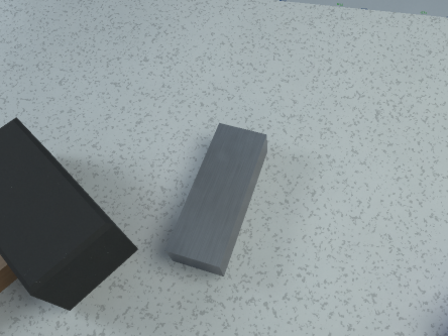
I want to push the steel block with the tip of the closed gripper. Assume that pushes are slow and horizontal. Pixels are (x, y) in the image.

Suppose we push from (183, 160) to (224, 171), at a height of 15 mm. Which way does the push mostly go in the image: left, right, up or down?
right

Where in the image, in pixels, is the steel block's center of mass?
(221, 195)

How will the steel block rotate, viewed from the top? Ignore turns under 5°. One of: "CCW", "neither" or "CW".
CW
